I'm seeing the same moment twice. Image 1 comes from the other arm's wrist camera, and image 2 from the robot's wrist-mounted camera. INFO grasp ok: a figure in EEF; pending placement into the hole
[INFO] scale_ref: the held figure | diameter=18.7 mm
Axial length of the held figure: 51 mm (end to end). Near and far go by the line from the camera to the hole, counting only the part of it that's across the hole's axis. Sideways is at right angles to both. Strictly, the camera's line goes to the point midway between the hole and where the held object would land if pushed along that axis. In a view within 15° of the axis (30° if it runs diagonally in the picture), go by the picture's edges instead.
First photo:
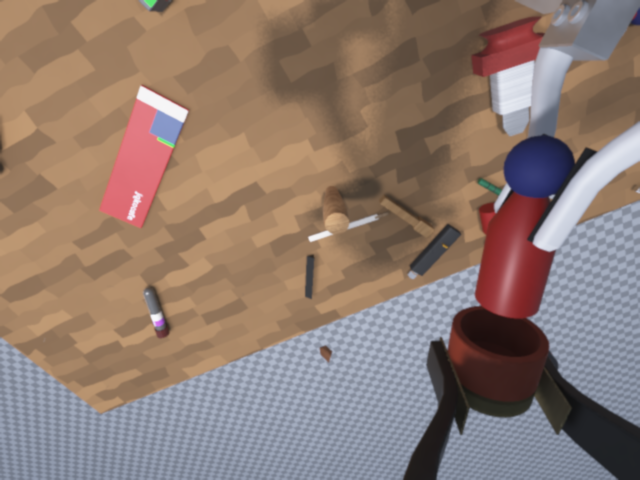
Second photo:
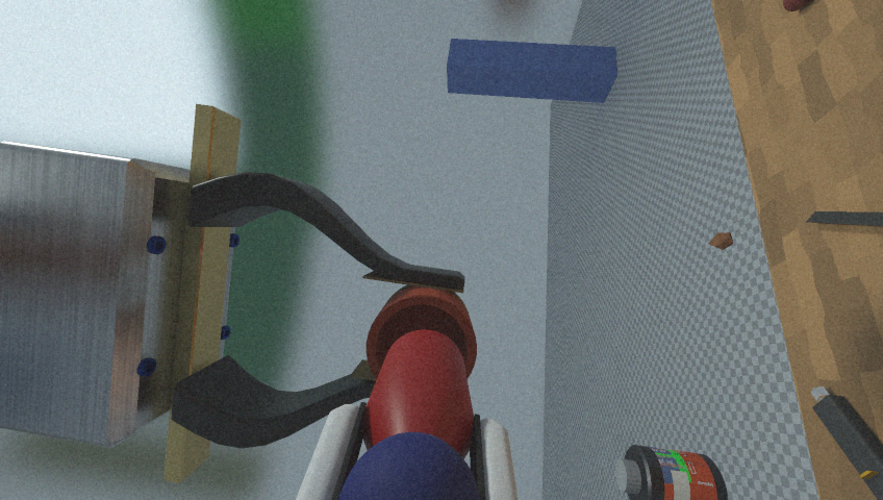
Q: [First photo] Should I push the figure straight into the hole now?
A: Yes. It's lined up and straight, so slide it straight in.
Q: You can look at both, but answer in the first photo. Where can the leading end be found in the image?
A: (505, 301)
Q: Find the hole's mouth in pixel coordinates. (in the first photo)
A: (499, 331)
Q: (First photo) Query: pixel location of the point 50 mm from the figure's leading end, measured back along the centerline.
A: (543, 141)
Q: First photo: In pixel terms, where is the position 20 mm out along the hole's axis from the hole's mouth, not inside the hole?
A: (512, 278)
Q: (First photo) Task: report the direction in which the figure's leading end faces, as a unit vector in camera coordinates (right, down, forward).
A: [0.00, 0.91, 0.42]
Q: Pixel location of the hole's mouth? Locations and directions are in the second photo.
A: (421, 349)
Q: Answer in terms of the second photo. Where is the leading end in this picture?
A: (424, 368)
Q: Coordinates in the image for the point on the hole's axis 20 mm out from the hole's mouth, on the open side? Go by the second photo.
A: (416, 382)
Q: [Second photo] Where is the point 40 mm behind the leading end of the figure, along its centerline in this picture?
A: (411, 492)
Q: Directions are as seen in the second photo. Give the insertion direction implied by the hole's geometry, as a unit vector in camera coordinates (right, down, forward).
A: [0.00, -0.08, 1.00]
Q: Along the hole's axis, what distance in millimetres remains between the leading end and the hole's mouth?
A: 10.6 mm
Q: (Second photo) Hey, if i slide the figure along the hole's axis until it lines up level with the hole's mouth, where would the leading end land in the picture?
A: (426, 352)
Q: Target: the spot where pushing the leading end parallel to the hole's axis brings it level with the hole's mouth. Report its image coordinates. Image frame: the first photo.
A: (499, 328)
